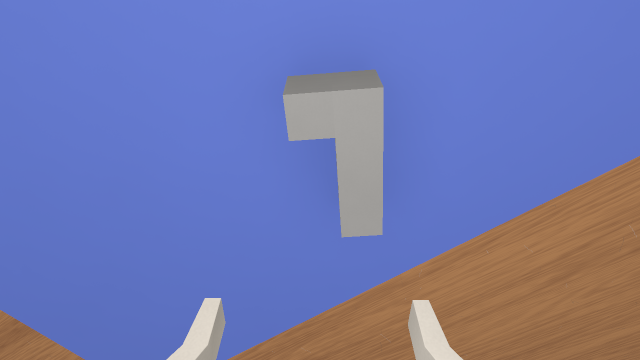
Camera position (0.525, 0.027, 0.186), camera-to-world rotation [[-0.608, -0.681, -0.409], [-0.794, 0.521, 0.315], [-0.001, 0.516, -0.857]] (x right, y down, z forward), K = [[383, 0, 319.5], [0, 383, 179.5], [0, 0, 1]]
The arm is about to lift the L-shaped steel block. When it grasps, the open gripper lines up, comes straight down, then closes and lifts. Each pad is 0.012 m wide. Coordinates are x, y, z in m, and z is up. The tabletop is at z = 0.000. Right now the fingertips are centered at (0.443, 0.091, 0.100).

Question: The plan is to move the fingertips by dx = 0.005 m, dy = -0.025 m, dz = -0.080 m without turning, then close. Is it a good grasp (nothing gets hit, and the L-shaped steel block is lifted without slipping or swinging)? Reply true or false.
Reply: true

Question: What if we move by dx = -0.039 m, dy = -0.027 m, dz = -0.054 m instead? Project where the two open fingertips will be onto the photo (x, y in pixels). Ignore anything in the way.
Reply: (348, 239) and (479, 241)

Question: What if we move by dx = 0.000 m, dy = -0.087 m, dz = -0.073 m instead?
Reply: (406, 87) and (552, 88)
